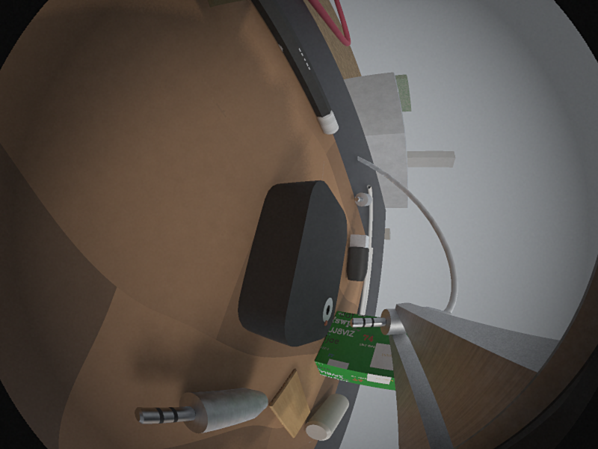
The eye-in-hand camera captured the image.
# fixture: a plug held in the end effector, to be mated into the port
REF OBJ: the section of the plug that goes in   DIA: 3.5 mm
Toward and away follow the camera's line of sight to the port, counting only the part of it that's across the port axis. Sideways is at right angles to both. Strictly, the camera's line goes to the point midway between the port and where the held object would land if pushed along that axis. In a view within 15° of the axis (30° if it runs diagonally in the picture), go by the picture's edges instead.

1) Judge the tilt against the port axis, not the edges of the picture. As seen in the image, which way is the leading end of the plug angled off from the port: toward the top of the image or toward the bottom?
bottom
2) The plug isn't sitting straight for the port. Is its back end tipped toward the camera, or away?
Away
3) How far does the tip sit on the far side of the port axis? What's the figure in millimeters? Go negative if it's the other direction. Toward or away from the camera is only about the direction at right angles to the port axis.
8
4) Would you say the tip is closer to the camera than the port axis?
No
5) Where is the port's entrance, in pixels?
[327, 310]
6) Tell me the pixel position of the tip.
[351, 322]
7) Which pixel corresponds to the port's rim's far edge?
[329, 310]
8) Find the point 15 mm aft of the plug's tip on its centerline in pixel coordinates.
[387, 321]
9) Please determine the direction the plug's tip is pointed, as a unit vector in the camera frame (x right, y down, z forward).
[-1.00, -0.09, -0.01]
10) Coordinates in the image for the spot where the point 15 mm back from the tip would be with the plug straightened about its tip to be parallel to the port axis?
[390, 328]
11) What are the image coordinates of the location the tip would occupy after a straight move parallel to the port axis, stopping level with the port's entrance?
[332, 319]
